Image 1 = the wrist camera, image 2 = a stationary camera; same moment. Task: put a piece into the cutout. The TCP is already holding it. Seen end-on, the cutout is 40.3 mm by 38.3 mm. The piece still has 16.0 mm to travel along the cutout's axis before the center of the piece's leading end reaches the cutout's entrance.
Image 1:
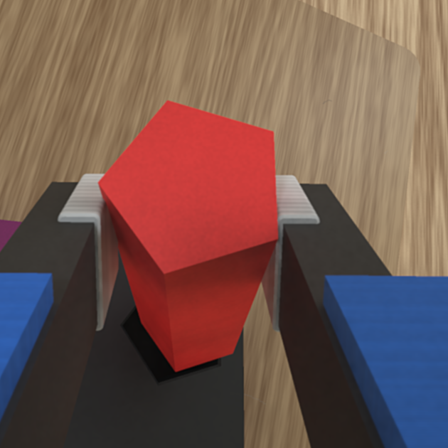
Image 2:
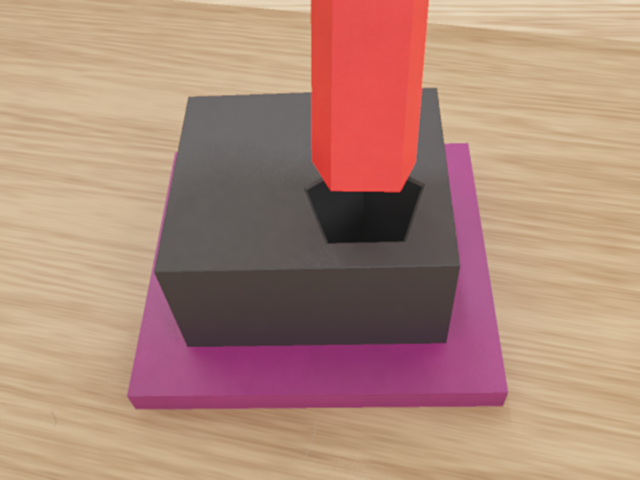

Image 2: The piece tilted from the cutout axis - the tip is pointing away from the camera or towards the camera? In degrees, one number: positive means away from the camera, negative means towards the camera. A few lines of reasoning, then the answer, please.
If it were straight, the piece would be seen about 43° from end-on
It's seen about 63° from end-on
Its tail end leans 63 - 43 = 20° away from the camera, so its tip points towards the camera
Answer: -20
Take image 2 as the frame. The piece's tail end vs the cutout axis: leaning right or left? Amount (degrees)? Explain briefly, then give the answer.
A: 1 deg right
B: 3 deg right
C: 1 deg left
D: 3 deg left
Tip at (364, 169)
30 mm back along its center line: (367, 79)
If it were straight, that would be at (363, 98)
The difference has a component of 4.7 px right
At about 3.39 px/mm, that's 4.7 / 3.39 = 1.4 mm
Its tail end leans asin(1.4 / 30) = 3° that way, so its tip points left
Answer: B
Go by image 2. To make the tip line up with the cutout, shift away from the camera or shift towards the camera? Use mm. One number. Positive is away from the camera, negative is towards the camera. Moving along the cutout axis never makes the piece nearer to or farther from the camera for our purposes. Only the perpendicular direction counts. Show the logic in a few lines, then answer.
Image 2: tip at (364, 169), cutout at (364, 200)
Image 1: tip at (191, 323), cutout at (177, 328)
Let g be the gap along the axis, d the offset away from image 2's camera, and s the offset to the right in image 2
s ≈ 0.0 mm
In image 2 it looks 10.3 mm out along the axis: 0.65 g + 0.76 d = 10.3
In image 1 it looks 5.6 mm out along the axis: 0.35 g - 0.86 d + 0.37 s = 5.6
Solving: g = 15.9 mm, d = 0.0 mm
Answer: 0.0
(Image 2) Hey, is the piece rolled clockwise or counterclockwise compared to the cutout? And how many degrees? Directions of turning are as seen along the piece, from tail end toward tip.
0 deg
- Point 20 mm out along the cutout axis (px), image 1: (195, 321)
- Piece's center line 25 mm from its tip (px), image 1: (192, 308)
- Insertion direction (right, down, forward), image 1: [-0.34, 0.28, 0.90]
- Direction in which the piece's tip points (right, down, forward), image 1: [0.00, 0.35, 0.94]
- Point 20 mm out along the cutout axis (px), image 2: (363, 160)
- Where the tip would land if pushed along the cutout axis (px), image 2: (364, 201)
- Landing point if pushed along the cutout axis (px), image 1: (177, 328)
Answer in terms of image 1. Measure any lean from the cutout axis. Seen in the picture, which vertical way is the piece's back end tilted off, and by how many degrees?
Up, 10°
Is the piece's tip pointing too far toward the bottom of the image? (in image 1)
Yes
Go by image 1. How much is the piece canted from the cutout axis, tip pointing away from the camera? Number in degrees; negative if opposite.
+17
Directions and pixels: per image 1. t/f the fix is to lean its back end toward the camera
false
